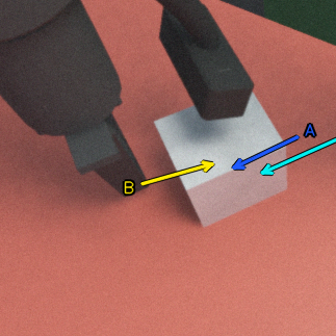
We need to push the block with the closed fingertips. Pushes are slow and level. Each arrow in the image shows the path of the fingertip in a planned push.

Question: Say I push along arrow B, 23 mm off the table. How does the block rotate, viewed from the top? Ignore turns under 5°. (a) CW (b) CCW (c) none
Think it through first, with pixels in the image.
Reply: The push goes from (142, 183) to (211, 164).
In the image, it goes mostly right.
The center of mass is at (225, 157). Projected to the push's height, it's at (226, 161).
The push's line passes through the center of mass.
Pushing right, through the center of mass, slides it with almost no turn.
Answer: c
